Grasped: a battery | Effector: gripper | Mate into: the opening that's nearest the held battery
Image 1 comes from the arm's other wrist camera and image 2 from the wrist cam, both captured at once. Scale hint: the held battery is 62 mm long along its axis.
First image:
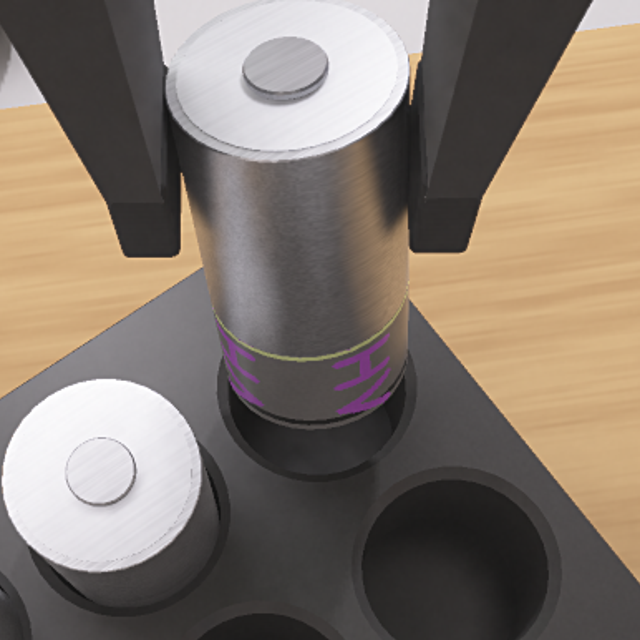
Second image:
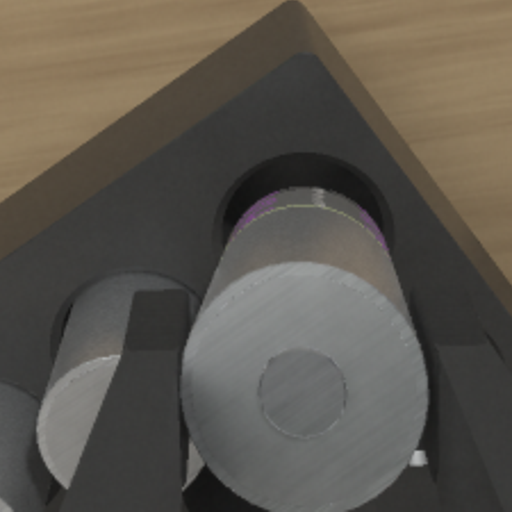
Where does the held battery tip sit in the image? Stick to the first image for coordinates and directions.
x=316, y=354
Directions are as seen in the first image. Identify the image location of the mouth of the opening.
x=316, y=385
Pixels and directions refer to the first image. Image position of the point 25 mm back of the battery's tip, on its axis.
x=306, y=259
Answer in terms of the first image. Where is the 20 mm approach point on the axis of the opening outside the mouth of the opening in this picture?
x=318, y=344
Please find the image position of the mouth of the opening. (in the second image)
x=303, y=238
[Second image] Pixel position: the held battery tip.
x=306, y=270
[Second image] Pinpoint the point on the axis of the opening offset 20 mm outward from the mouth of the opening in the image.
x=310, y=288
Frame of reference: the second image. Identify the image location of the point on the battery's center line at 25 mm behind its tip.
x=305, y=308
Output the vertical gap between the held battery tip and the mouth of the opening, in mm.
14.2
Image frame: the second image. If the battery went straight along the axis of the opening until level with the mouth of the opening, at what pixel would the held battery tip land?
x=302, y=236
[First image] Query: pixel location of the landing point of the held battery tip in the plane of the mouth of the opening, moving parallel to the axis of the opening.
x=315, y=383
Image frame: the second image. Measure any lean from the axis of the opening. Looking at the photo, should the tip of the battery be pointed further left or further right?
It should be pointed further left.
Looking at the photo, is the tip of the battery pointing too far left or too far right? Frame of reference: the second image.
It's pointing too far right.
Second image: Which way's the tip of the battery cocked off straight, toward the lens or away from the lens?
Away
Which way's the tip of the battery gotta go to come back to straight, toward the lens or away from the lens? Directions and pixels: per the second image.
Toward
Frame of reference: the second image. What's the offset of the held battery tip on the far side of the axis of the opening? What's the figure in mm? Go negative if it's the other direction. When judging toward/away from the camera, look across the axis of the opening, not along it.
-0.5
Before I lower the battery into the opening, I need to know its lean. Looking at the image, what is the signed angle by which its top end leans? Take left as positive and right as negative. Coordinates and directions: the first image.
5.1°
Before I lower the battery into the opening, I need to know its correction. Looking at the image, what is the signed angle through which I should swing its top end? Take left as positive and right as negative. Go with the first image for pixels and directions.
-5.1°
